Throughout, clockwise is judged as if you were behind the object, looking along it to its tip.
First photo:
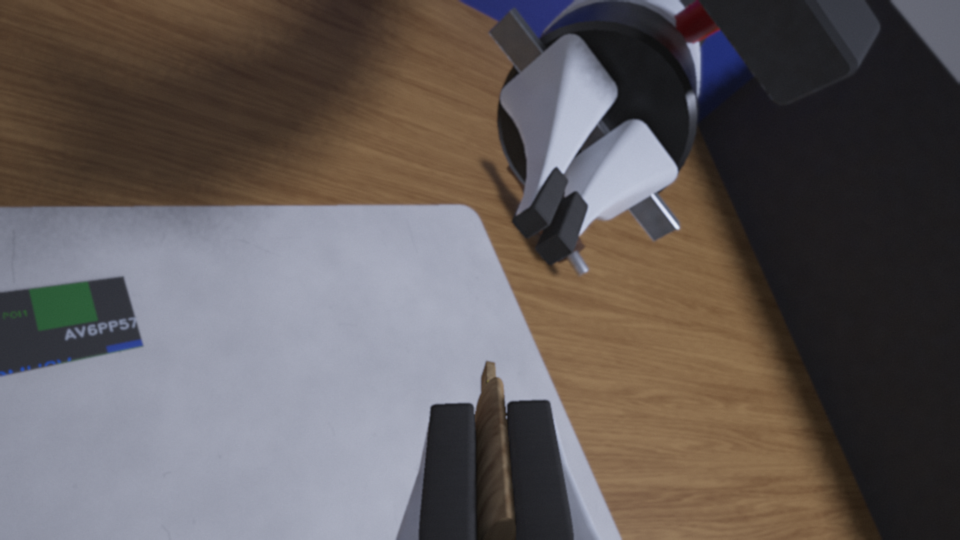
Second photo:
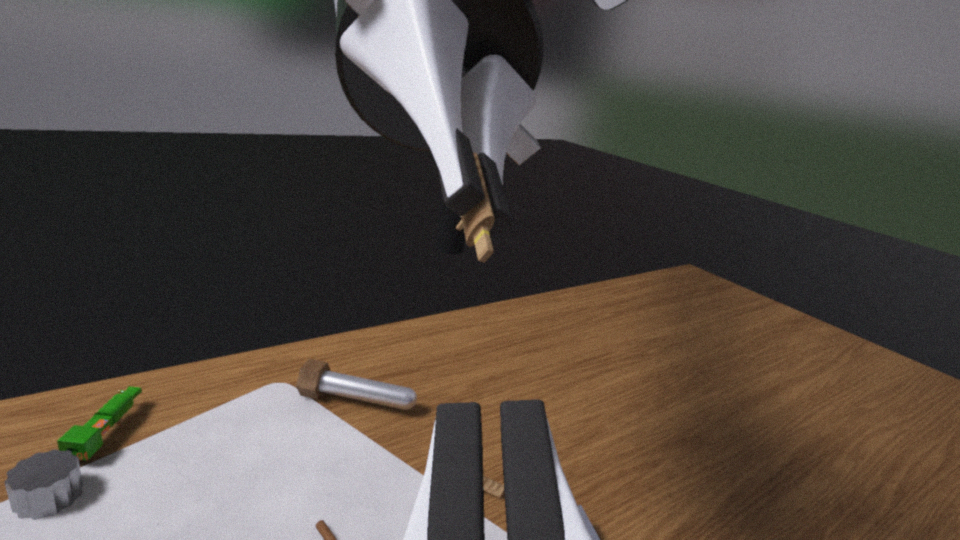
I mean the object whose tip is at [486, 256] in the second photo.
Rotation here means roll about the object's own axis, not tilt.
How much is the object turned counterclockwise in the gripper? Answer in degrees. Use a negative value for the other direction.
-17
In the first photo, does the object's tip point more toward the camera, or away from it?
away
